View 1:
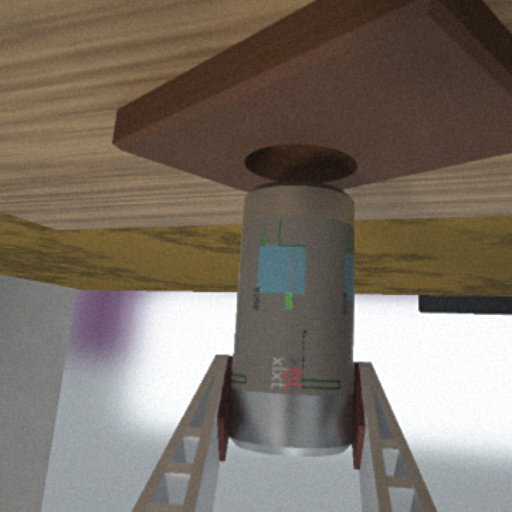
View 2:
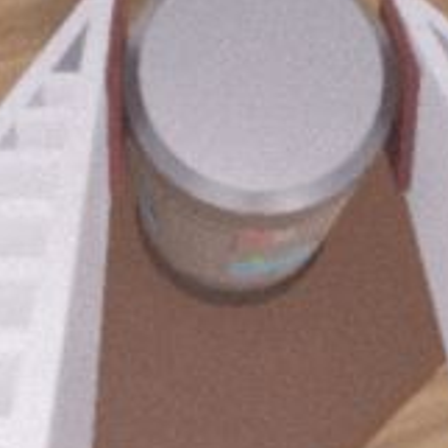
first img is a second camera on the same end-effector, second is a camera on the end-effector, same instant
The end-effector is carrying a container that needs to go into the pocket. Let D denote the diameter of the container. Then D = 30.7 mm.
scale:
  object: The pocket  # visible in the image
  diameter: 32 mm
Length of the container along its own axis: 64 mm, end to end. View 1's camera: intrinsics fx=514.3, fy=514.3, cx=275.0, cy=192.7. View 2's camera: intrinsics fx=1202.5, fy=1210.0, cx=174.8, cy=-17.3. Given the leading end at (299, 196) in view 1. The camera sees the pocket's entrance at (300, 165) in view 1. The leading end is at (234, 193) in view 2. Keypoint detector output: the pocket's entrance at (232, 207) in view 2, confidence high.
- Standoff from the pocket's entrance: 8.8 mm
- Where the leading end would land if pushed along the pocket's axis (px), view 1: (300, 166)
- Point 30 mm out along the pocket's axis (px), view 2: (241, 164)
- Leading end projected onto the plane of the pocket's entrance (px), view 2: (232, 204)
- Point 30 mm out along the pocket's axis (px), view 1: (296, 271)
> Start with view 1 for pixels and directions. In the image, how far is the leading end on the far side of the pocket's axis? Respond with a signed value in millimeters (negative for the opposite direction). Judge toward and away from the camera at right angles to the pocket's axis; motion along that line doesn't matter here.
0.5
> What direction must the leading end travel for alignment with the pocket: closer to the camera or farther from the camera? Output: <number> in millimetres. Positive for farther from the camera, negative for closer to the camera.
-0.5
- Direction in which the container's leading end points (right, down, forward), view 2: [0.00, 0.37, 0.93]
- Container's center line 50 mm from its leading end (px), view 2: (253, 104)
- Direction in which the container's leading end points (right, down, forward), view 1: [0.05, -0.95, 0.30]
